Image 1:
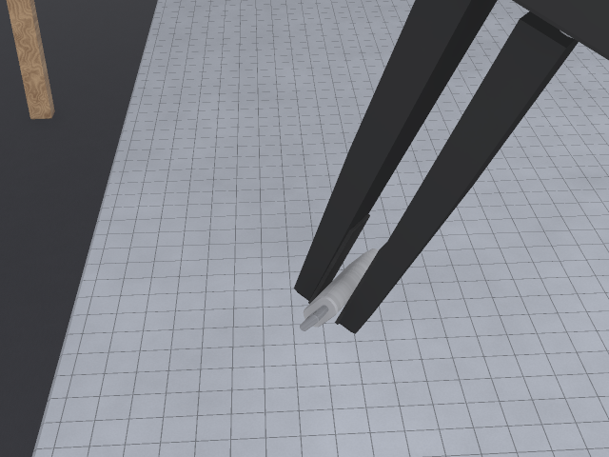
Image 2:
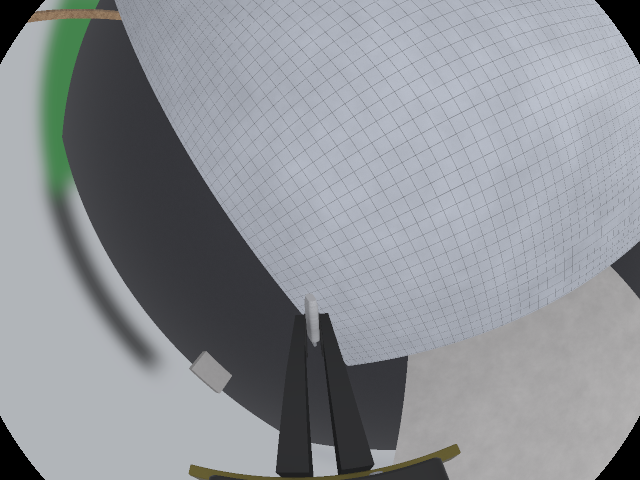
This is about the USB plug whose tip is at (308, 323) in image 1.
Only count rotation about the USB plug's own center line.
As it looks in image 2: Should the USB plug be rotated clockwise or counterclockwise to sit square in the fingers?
clockwise
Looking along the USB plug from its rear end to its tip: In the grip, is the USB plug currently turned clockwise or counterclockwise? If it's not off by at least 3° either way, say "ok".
counterclockwise
